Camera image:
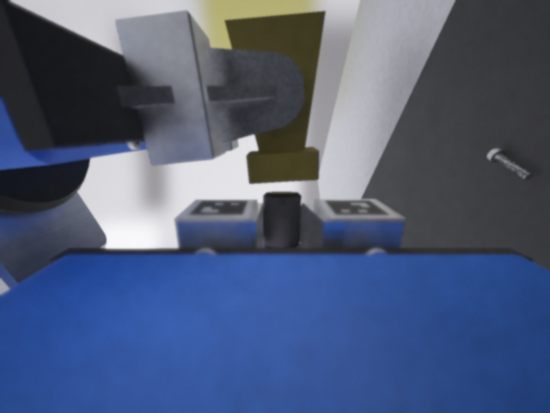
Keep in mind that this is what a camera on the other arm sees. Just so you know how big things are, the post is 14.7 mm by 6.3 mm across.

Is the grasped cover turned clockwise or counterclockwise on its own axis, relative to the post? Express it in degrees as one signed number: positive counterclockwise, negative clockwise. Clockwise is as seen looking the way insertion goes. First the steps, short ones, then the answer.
Across its leading end, its midline runs from (250, 179) to (316, 175)
Matched to the post, that would run from (250, 180) to (316, 175)
So it's rolled about 1° clockwise
Answer: -1

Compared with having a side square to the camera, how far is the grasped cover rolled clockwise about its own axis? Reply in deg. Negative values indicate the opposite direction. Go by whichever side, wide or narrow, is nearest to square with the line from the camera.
-1

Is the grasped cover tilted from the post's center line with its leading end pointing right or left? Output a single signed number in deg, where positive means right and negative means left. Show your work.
Leading end at (283, 177)
30 mm back along its center line: (278, 83)
If it were straight, that would be at (284, 83)
The difference has a component of 6.5 px left
At about 3.19 px/mm, that's 6.5 / 3.19 = 2.0 mm
Its tail end leans asin(2.0 / 30) = 4° that way, so its leading end points right
Answer: 4

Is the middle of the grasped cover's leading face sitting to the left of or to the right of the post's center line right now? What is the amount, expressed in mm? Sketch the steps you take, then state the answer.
Leading end at (283, 177), post at (282, 192)
Gap along the axis ≈ 5.9 mm
Pushed straight on, it lands at (282, 194)
Its miss has a component of 0.9 px right
Scale that way ≈ 2.72 px/mm
Offset = 0.9 / 2.72 = 0.3 mm
Answer: 0.3 mm right

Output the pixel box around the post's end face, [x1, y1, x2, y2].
[266, 190, 297, 193]

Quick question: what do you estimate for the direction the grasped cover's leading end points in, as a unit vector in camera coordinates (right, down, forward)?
[0.07, 0.94, 0.34]

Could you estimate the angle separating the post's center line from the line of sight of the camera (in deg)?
76

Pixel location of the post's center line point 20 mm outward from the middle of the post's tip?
(282, 135)
